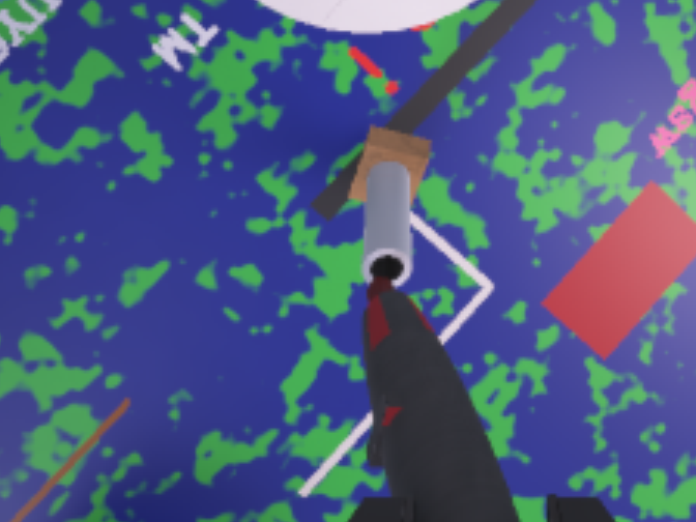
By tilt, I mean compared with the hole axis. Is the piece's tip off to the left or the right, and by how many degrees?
The left, 13°

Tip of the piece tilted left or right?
Left

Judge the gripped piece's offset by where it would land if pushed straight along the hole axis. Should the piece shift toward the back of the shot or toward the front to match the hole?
Toward the front

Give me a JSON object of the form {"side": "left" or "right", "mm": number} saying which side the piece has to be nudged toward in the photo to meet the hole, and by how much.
{"side": "right", "mm": 1}

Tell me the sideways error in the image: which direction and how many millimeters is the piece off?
Left, 1 mm

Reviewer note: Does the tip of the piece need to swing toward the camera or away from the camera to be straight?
The tip needs to swing 12° toward the camera.

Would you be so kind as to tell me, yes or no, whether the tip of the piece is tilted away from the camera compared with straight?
Yes

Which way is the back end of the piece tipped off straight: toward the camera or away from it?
The back end is tipped toward the camera.
